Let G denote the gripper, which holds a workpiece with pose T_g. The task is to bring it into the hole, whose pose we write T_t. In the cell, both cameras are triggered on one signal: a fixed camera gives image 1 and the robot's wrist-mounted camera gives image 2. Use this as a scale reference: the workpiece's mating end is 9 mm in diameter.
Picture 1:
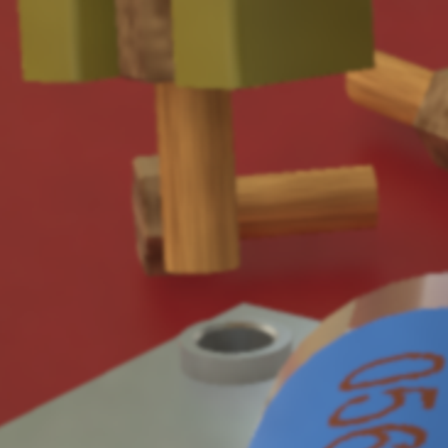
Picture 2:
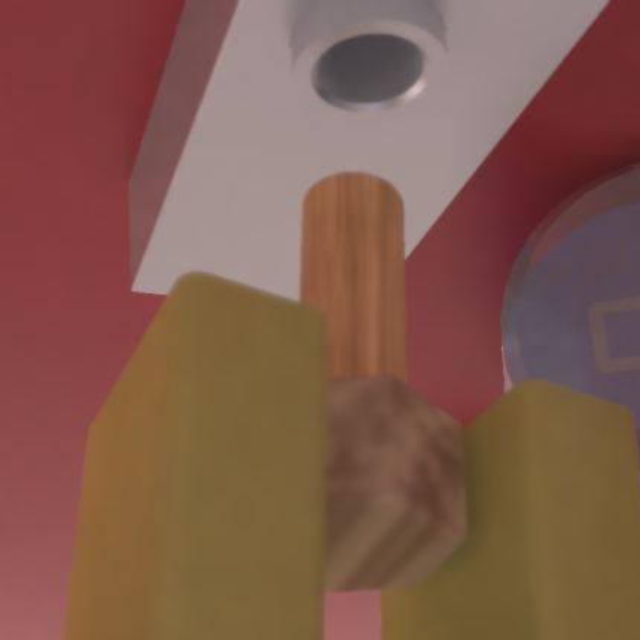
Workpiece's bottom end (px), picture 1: [202, 267]
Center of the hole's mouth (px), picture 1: [235, 337]
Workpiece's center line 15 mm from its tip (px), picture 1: [195, 142]
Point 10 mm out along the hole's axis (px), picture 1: [232, 260]
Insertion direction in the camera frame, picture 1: [0.05, 0.92, 0.39]
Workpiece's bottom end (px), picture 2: [352, 208]
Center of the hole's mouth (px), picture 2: [370, 74]
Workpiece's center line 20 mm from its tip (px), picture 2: [352, 398]
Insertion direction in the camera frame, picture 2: [-0.08, -0.96, 0.27]
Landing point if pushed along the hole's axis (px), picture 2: [344, 107]
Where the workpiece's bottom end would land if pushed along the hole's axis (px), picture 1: [206, 348]
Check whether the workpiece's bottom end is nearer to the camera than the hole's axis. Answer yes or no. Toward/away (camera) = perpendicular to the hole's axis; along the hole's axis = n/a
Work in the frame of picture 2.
No
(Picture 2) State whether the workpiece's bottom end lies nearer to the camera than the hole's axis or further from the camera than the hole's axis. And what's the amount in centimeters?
Further, 0.41 cm
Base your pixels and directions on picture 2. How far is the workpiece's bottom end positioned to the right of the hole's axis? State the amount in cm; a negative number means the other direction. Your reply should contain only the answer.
-0.26
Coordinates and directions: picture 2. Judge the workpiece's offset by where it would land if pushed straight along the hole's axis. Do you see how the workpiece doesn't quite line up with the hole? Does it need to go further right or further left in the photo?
It needs to go further right.
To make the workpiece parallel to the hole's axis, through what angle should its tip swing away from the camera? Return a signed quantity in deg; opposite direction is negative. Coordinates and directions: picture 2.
-11
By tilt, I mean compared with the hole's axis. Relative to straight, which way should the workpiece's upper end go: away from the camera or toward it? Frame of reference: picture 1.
Its upper end should go toward the camera.
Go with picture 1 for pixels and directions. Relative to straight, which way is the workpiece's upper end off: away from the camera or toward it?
Its upper end is off away from the camera.
